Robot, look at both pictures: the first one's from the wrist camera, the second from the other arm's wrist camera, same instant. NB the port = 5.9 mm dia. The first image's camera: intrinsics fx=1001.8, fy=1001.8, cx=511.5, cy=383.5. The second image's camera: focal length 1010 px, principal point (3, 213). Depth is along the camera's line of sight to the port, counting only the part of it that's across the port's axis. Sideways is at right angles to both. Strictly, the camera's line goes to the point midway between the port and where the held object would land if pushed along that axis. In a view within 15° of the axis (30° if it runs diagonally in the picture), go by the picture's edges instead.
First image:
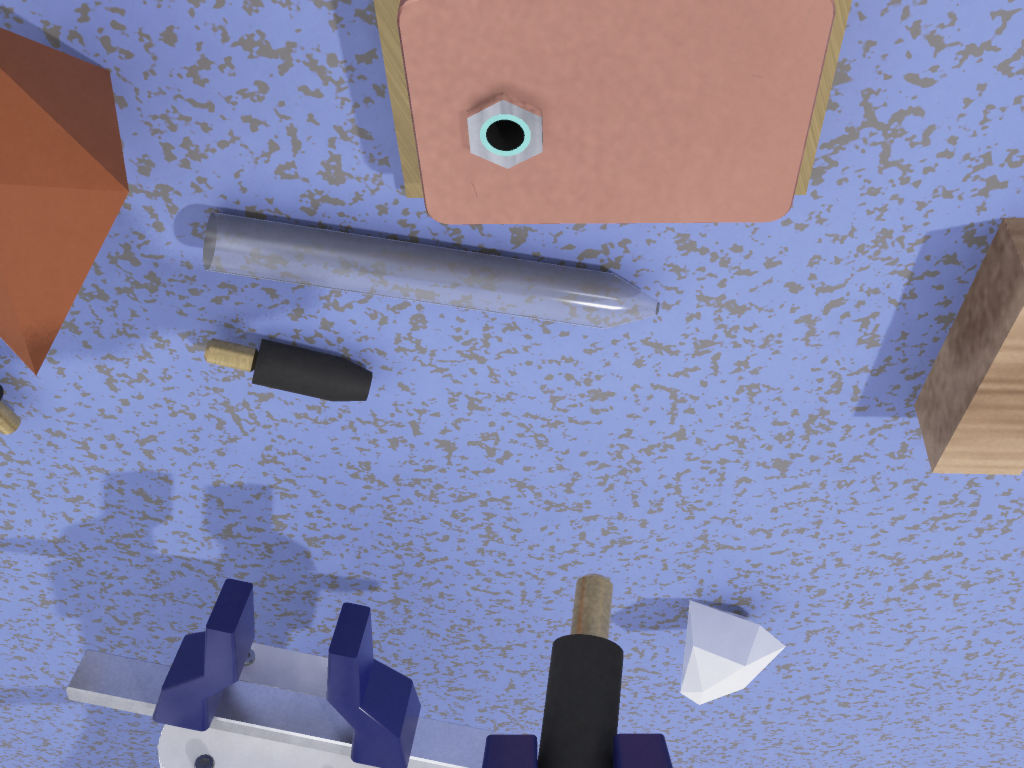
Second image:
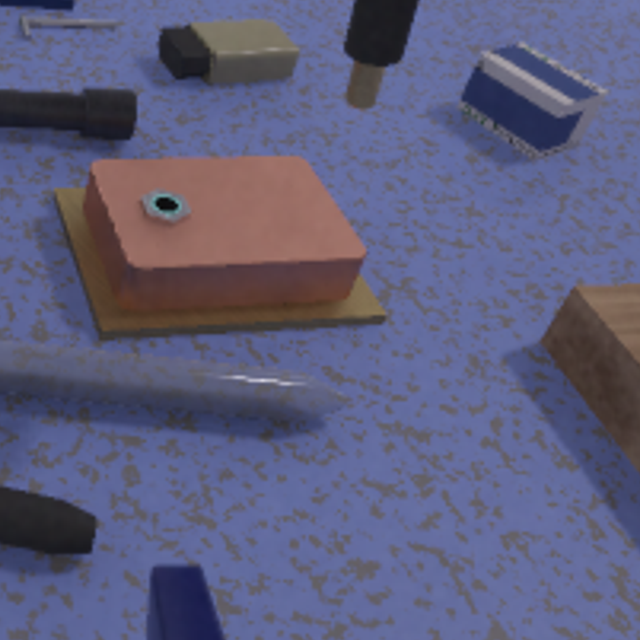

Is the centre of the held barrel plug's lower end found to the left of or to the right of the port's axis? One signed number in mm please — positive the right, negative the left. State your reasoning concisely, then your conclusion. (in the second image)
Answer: Tip at (359, 103), port at (166, 204)
Gap along the axis ≈ 54.1 mm
Pushed straight in, it lands at (279, 315)
Its miss has a component of 140.6 px to the right
Scale that way ≈ 4.47 px/mm
Offset = 140.6 / 4.47 = 31.5 mm
Answer: +31.5
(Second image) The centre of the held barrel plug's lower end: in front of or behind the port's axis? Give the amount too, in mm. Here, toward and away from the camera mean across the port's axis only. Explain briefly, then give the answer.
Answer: The second image: tip at (359, 103), port at (166, 204)
The first image: tip at (595, 579), port at (505, 135)
Let g be the gap along the axis, d the offset away from the second image's camera, and s the offset to the right in the second image
s ≈ 31.5 mm
In the second image it looks 26.2 mm out along the axis: 0.81 g + 0.59 d - 0.05 s = 26.2
In the first image it looks 62.6 mm out along the axis: 0.61 g - 0.73 d + 0.32 s = 62.6
Solving: g = 53.9 mm, d = -26.9 mm
Answer: 26.9 mm in front
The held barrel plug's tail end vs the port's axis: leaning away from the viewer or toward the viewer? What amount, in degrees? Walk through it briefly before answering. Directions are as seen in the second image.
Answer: If it were straight, the held barrel plug would be seen about 62° from end-on
It's seen about 58° from end-on
Its tail end leans 62 - 58 = 4° toward the viewer, so its tip points away from the viewer
Answer: 4° toward
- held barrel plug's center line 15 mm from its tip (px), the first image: (585, 676)
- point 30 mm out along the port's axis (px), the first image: (495, 276)
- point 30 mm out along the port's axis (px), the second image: (192, 99)
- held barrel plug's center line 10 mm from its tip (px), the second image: (371, 56)
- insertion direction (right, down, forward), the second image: [-0.10, 0.78, 0.62]
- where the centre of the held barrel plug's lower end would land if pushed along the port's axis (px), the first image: (592, 310)
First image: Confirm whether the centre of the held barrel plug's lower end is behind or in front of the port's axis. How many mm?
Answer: 38.6 mm behind
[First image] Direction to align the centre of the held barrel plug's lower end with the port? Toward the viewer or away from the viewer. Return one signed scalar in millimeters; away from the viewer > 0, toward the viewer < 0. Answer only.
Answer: -38.6
